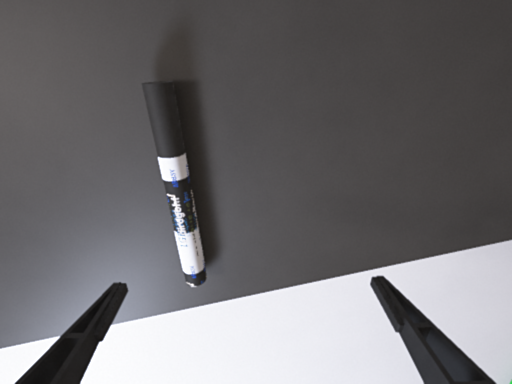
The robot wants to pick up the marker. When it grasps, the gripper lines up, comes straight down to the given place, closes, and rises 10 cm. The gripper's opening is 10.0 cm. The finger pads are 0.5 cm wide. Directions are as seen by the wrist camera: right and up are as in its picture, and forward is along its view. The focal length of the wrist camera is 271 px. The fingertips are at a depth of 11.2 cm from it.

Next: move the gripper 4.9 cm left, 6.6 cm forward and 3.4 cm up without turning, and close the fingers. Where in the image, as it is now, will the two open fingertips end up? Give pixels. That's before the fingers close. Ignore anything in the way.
(100, 198) and (253, 195)

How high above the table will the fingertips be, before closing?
0.6 cm

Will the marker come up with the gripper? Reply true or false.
true
